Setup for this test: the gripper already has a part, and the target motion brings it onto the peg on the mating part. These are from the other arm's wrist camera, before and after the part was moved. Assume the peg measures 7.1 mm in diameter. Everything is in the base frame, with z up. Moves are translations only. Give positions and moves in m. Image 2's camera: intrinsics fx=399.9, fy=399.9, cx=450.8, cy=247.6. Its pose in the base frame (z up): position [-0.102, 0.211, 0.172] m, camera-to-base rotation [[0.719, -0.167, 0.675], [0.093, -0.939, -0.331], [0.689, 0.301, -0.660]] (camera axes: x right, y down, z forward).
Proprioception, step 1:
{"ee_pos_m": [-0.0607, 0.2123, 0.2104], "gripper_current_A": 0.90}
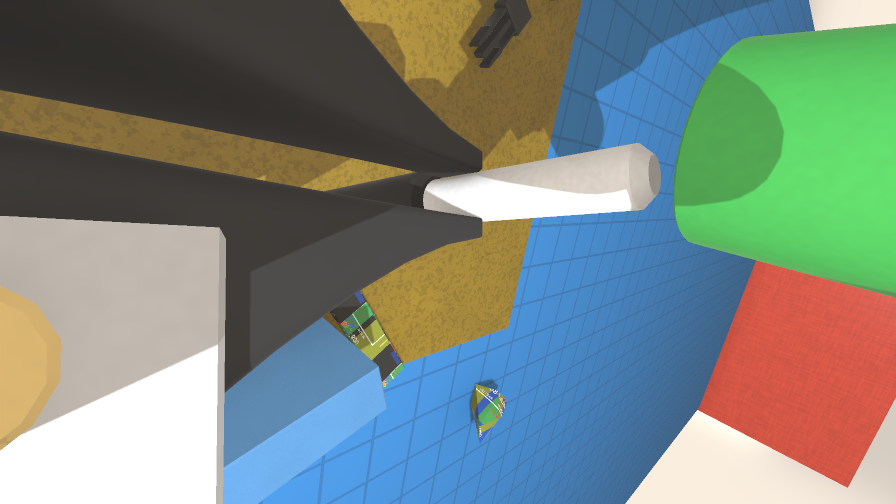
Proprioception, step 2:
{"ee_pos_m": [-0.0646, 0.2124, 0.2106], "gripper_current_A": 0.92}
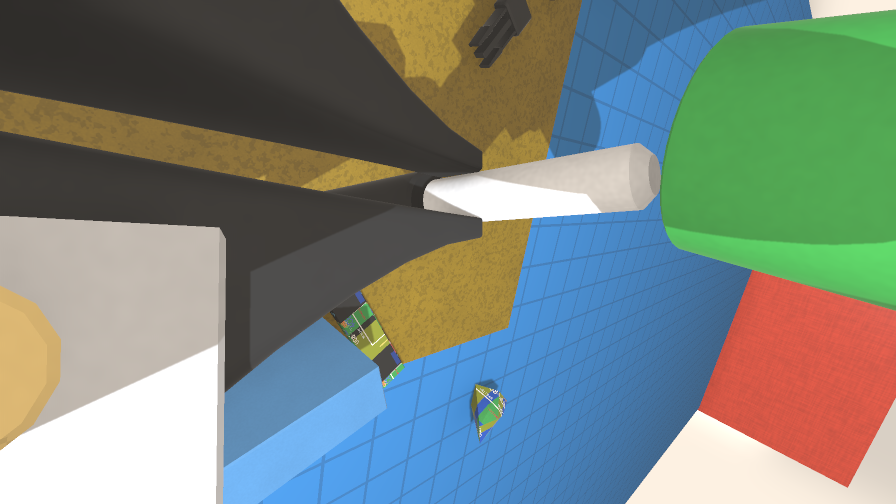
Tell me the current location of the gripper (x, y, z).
[-0.0646, 0.2124, 0.2106]

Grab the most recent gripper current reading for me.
0.92 A

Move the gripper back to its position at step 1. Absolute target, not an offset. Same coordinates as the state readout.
[-0.0607, 0.2123, 0.2104]
